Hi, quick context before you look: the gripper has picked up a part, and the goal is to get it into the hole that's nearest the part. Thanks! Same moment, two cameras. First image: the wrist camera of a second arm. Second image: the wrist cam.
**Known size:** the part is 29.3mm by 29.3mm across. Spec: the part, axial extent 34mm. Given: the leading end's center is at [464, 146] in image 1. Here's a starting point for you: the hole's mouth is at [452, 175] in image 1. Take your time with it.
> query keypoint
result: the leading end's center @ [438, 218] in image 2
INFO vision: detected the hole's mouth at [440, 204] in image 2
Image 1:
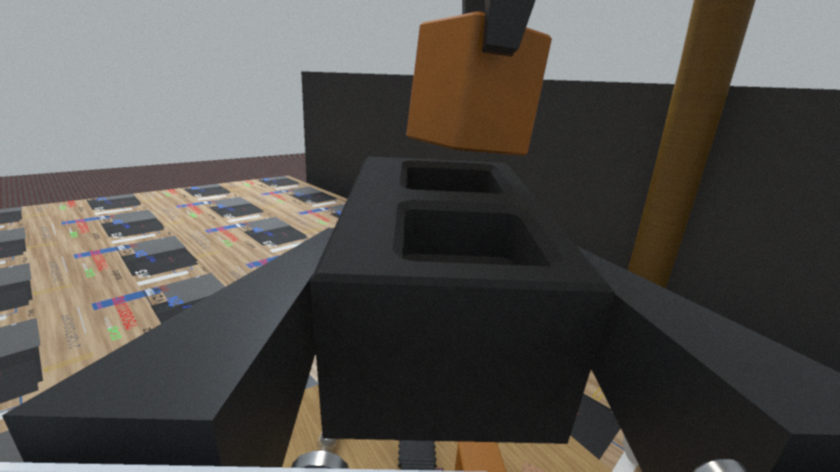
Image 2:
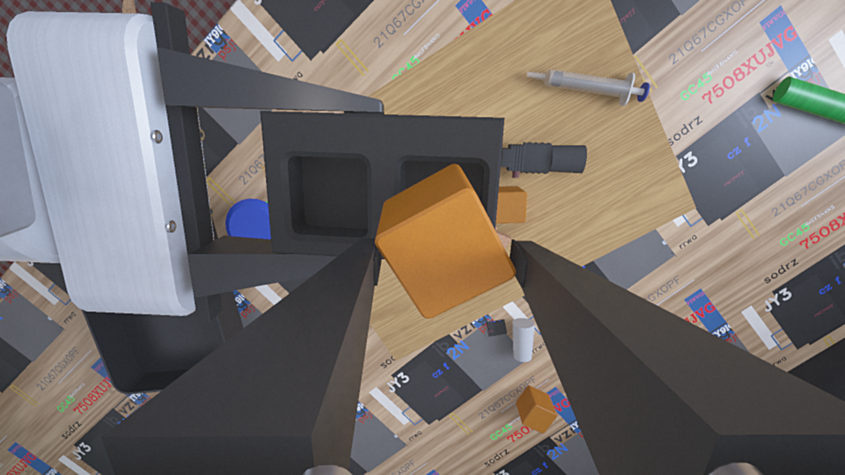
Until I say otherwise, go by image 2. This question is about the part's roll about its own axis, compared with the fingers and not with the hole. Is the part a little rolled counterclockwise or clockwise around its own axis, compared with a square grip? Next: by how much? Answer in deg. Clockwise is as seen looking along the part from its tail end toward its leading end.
counterclockwise, 30 deg
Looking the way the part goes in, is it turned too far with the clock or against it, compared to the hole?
Against it
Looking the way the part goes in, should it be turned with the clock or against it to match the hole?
With it
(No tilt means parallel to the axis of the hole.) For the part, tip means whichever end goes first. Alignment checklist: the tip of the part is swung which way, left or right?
left
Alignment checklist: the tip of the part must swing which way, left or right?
right
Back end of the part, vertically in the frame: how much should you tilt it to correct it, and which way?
5°, up
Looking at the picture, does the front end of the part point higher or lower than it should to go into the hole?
higher
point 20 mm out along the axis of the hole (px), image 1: [458, 112]
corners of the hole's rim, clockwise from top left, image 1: [407, 161], [490, 165], [508, 191], [406, 187]
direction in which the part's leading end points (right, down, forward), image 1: [-0.13, 0.94, 0.30]
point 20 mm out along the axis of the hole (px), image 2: [436, 216]
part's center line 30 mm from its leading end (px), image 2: [445, 252]
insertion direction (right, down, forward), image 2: [0.10, -0.28, 0.96]
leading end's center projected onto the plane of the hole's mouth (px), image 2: [440, 212]
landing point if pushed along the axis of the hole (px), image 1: [462, 175]
